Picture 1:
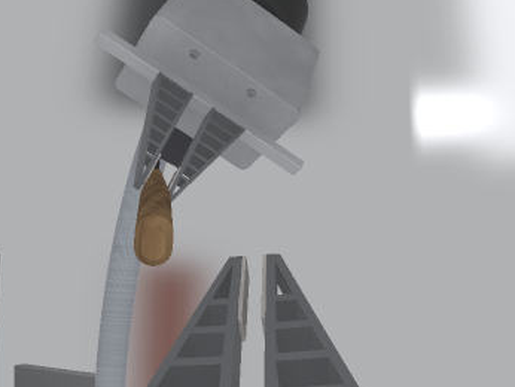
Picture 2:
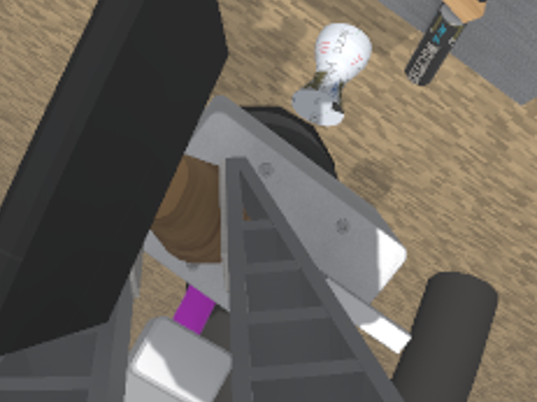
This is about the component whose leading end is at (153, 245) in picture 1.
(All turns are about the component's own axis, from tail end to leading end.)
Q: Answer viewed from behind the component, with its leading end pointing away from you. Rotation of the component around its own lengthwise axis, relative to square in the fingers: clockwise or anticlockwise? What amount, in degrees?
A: Clockwise, 28 degrees
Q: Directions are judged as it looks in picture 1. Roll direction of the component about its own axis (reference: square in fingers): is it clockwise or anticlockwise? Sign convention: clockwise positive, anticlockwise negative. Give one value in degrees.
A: -28
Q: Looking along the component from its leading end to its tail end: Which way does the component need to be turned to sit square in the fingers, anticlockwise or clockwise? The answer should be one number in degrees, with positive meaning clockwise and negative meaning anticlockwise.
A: 28
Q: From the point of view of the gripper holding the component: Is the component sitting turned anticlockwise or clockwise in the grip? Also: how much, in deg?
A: Clockwise, 28 degrees
